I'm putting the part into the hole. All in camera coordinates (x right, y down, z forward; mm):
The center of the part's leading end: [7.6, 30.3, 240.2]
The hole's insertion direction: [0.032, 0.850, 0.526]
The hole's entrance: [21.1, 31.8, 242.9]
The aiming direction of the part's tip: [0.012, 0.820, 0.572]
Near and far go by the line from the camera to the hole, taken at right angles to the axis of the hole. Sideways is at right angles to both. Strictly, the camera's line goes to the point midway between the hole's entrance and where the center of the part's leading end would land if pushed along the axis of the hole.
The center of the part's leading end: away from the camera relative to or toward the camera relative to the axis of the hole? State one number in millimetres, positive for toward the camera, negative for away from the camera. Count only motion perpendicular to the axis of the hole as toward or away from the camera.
2.2
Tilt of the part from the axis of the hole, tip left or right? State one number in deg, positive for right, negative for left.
-1
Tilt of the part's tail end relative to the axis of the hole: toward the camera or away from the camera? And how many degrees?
3 degrees toward
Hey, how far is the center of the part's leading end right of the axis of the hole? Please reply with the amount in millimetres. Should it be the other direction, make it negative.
-13.3
